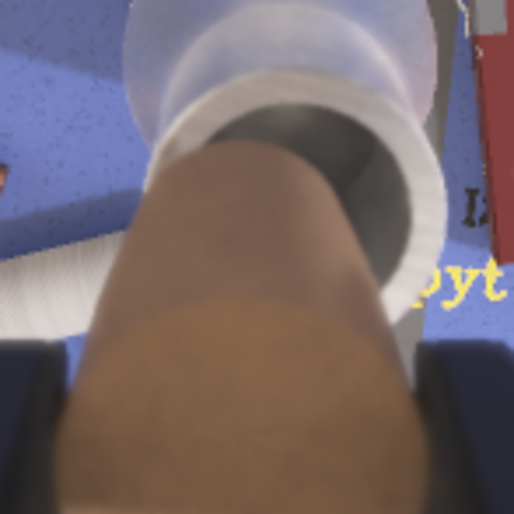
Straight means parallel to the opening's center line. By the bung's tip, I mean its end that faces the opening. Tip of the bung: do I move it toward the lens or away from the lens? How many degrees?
Away from the lens, 4°

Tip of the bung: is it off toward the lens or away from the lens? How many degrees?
Toward the lens, 4°

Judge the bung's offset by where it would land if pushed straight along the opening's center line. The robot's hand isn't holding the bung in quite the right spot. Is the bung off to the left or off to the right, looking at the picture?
It's off to the left.

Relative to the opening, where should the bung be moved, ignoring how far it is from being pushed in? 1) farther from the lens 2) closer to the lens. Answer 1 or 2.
1
